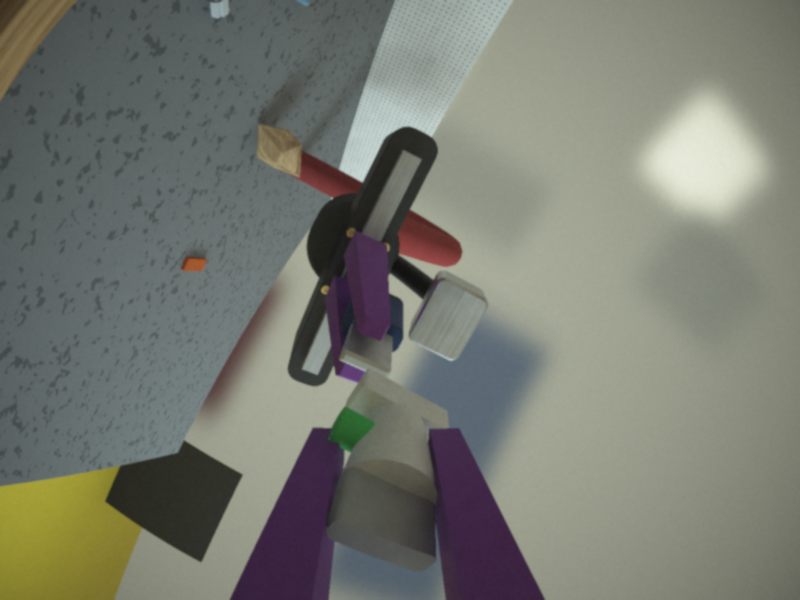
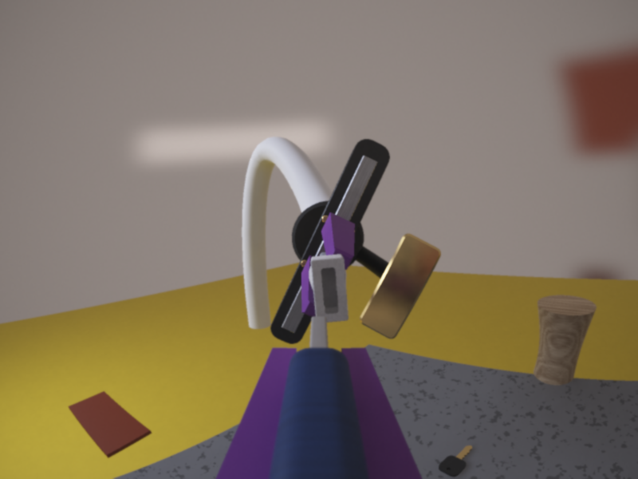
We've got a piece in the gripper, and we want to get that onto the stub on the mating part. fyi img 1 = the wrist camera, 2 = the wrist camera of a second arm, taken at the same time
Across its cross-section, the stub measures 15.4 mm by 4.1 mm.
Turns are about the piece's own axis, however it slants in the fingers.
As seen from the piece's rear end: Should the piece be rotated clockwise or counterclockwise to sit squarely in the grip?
Counterclockwise
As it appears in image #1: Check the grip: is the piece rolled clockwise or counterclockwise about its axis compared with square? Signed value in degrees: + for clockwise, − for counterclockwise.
30
